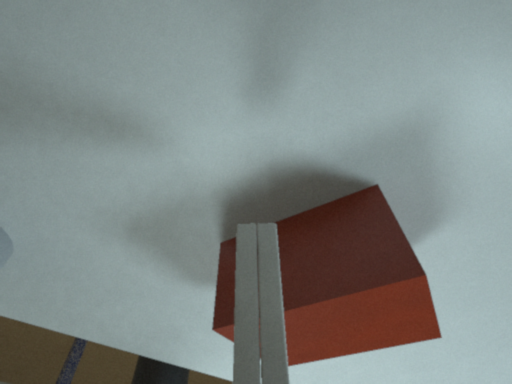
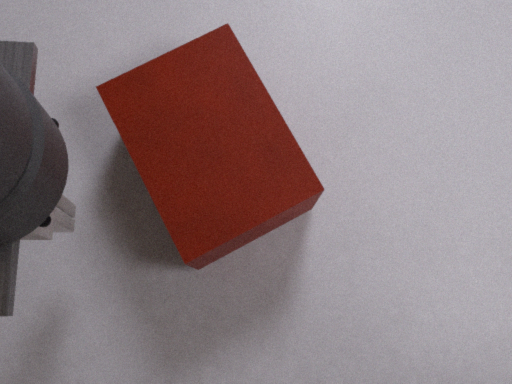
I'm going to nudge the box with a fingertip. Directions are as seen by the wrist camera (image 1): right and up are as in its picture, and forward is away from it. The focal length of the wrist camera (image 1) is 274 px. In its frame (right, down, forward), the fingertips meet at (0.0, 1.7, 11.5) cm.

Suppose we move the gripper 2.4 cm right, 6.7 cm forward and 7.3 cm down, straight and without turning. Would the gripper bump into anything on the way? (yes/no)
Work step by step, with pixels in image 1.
Path of the gripper's tip: (256, 231) to (292, 326)
Height above the table: 4.8 cm to 4.8 cm
After 4.0 cm, a finger hits the box at (291, 309).
Answer: yes

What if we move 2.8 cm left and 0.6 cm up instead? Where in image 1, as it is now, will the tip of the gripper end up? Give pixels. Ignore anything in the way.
(190, 217)

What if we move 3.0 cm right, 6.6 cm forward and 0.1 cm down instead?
(301, 219)

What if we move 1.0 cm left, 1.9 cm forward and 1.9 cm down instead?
(235, 264)

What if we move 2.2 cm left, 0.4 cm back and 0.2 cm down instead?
(202, 237)

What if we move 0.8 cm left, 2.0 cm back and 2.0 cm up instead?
(233, 183)

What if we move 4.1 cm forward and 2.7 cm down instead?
(256, 268)

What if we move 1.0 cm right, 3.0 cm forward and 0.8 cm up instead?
(275, 207)
